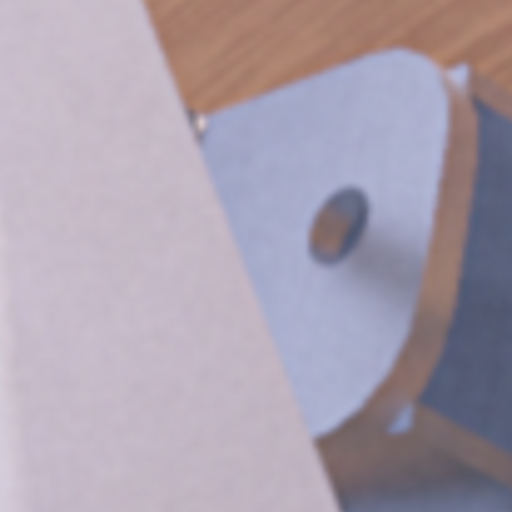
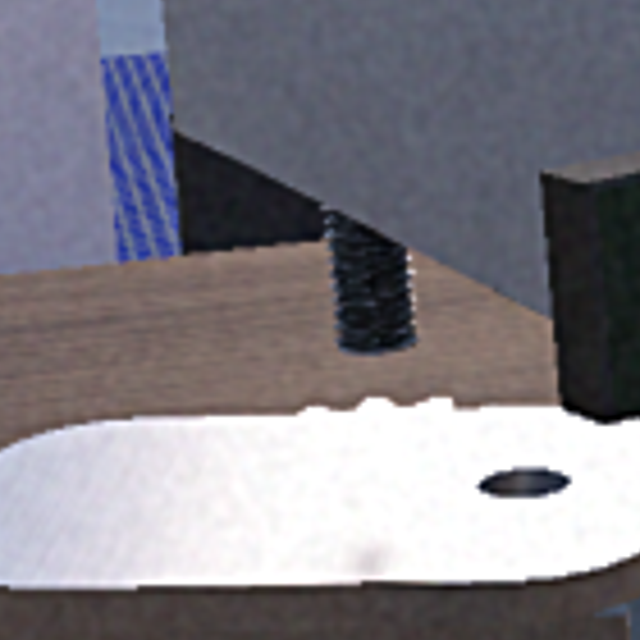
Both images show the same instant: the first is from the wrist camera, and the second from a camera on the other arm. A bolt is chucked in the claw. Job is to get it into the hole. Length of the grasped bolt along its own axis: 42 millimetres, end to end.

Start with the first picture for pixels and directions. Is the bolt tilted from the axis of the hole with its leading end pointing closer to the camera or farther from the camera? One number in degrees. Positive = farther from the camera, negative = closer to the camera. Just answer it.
-4
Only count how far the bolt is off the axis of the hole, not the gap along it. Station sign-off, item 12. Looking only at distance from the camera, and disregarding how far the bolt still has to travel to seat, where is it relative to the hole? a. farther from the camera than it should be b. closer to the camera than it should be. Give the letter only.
a
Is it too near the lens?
No
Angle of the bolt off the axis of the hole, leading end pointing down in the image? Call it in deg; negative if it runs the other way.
2
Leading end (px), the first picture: (184, 146)
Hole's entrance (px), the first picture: (337, 225)
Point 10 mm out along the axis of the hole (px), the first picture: (264, 182)
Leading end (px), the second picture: (377, 346)
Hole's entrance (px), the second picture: (524, 483)
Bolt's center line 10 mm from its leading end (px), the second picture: (367, 243)
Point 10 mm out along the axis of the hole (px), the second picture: (518, 381)
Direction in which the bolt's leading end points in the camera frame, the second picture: [0.08, 0.98, 0.16]
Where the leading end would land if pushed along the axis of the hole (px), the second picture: (385, 461)
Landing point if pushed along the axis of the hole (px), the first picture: (263, 193)
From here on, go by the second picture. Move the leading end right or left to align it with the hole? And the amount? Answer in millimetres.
13.0 mm right
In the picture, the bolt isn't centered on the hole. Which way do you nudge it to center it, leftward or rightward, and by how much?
Rightward, 13.0 mm
